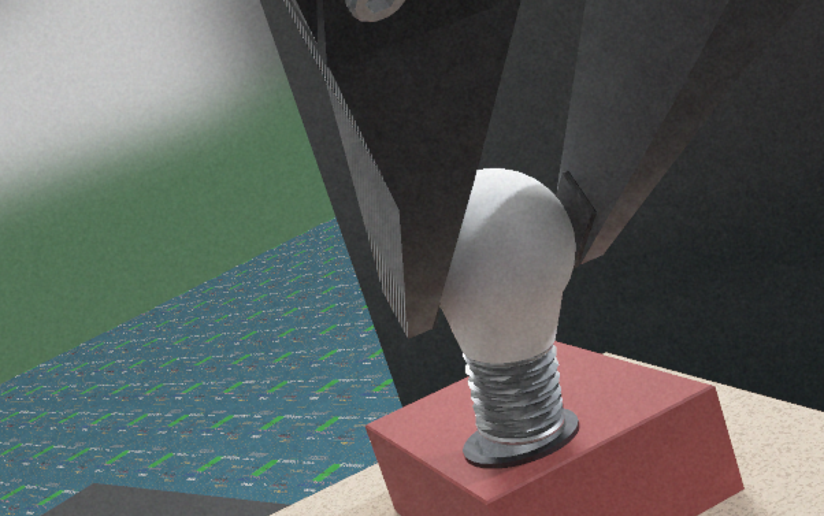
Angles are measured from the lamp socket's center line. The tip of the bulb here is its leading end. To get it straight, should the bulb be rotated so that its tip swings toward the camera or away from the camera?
Toward the camera
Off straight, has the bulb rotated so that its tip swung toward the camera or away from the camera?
Away from the camera
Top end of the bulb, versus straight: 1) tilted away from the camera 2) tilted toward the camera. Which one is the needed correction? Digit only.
1
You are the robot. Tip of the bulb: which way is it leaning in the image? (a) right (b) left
b
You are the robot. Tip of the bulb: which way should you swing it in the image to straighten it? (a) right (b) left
a
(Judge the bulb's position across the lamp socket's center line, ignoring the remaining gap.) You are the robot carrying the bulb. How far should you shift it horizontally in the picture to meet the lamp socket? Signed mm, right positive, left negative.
-1 mm
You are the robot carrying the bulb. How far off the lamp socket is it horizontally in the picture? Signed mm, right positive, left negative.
+1 mm
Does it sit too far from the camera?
No.
